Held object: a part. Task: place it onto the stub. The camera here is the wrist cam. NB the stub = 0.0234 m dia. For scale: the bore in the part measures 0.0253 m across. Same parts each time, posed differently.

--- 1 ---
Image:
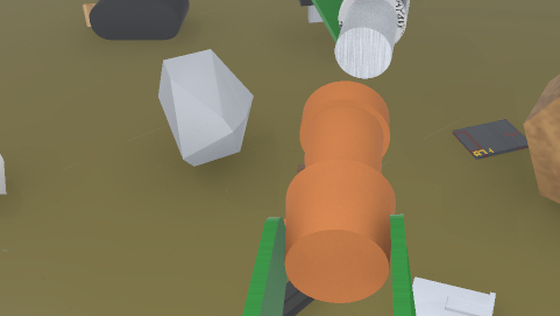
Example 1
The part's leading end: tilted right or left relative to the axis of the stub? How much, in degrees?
left, 6 degrees

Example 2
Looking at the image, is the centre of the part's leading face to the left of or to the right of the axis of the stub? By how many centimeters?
0.0 cm

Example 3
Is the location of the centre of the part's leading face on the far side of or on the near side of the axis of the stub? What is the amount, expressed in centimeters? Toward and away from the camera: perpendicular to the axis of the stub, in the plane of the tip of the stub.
0.0 cm

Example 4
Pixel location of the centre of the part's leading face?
[345, 117]

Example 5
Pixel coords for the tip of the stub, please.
[363, 53]

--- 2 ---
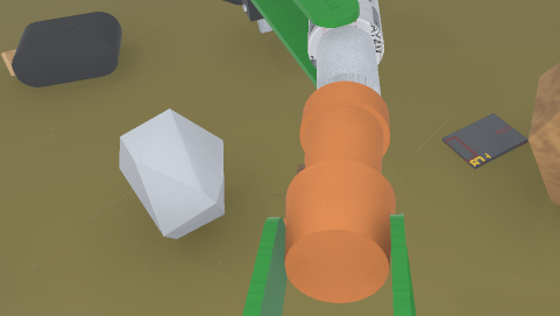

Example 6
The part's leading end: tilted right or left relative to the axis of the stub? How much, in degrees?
right, 3 degrees

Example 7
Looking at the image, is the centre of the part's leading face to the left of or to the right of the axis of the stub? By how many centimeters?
left, 0.1 cm

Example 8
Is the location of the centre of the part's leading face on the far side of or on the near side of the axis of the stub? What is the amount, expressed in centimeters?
near side, 0.2 cm

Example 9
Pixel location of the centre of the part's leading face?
[345, 117]

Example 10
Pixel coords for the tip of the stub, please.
[348, 99]

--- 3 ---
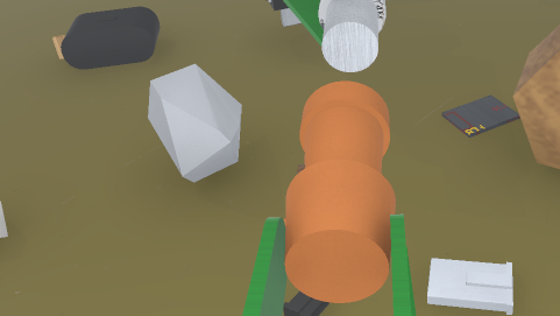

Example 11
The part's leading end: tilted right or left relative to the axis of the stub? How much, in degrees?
0 degrees

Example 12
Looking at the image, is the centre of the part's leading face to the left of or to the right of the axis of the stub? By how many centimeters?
0.0 cm

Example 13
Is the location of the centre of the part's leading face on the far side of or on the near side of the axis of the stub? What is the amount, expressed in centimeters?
0.0 cm

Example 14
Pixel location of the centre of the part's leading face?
[345, 117]

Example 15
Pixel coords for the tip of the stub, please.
[350, 47]

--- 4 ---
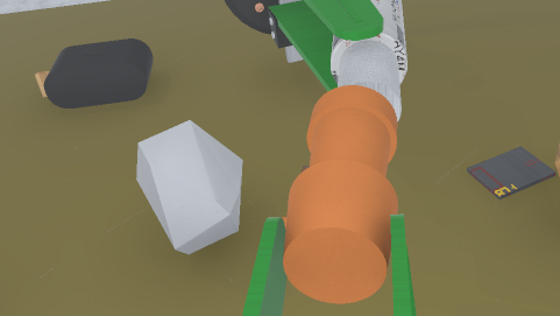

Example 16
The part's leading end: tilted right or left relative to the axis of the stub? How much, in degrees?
right, 3 degrees

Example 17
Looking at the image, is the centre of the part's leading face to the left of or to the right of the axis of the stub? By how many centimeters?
left, 0.5 cm

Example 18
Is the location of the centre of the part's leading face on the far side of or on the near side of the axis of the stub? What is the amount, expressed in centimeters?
0.0 cm

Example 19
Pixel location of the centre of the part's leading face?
[354, 122]

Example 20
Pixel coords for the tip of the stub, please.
[368, 110]

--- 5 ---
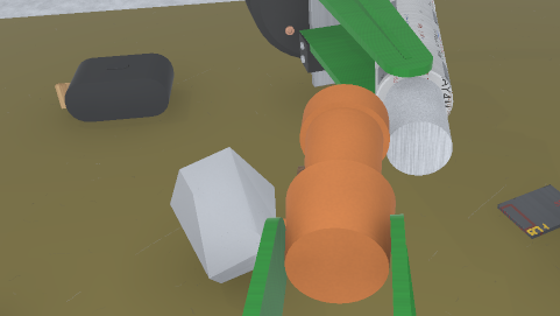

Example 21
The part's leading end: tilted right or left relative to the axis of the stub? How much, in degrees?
0 degrees

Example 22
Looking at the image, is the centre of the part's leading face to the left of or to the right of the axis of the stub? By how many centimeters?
left, 2.5 cm

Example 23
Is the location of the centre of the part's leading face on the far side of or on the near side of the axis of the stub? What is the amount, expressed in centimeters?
near side, 1.3 cm

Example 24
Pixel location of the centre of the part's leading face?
[345, 121]

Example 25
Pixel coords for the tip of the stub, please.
[419, 149]

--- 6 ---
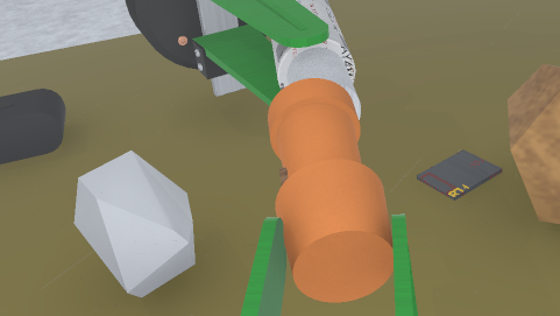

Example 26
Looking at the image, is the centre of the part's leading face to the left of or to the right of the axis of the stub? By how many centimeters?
left, 0.6 cm

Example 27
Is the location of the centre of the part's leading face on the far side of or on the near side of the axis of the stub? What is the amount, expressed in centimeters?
near side, 0.2 cm

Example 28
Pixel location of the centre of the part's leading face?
[311, 114]

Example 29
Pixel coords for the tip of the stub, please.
[328, 112]

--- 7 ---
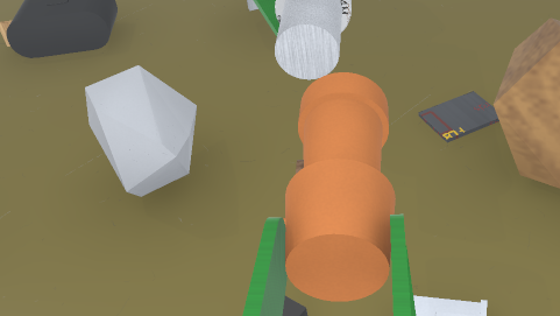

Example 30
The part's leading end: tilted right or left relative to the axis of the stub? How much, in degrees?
0 degrees

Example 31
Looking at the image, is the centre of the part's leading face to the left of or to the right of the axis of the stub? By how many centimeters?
right, 1.5 cm

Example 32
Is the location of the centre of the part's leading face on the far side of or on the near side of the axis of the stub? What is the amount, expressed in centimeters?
far side, 0.7 cm

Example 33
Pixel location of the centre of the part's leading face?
[344, 108]

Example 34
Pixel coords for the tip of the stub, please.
[306, 52]
